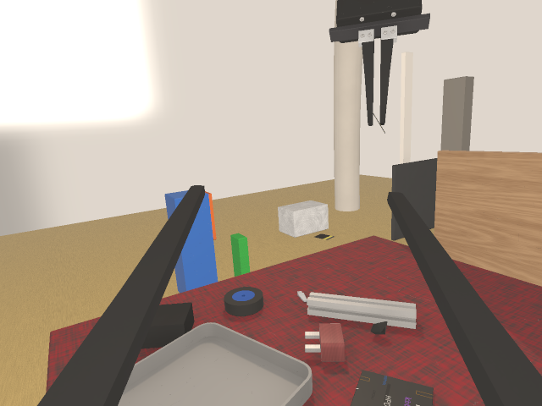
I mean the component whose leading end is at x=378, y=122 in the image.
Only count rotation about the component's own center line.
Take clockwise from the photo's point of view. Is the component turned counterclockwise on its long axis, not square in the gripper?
Yes
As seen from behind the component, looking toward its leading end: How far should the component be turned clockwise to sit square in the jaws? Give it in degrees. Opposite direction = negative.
-29.9
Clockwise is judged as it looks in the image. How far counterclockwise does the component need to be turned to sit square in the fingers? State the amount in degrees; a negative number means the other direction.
-29.9
